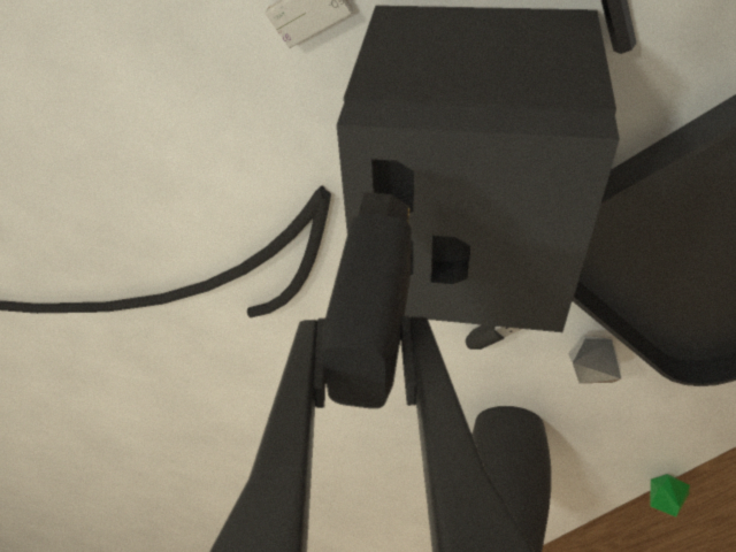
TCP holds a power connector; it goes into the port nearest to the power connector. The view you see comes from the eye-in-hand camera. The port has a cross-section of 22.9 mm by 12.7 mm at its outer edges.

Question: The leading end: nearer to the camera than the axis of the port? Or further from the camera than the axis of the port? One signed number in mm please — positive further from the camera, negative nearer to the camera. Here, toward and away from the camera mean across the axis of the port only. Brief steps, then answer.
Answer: Leading end at x=387, y=224, port at x=393, y=190
Gap along the axis ≈ 21.4 mm
Pushed straight in, it lands at x=397, y=176
Its miss has a component of 14.5 px nearer to the camera
Scale that way ≈ 2.56 px/mm
Offset = 14.5 / 2.56 = 5.7 mm
Final answer: -5.7
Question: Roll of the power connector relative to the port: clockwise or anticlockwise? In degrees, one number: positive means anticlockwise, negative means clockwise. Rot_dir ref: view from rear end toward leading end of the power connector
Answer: -1
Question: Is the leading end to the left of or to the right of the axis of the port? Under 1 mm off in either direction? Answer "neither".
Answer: neither
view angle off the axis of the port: 40°
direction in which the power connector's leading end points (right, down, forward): [0.17, -0.73, 0.67]
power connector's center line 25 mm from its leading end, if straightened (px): x=373, y=291
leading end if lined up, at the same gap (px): x=383, y=238
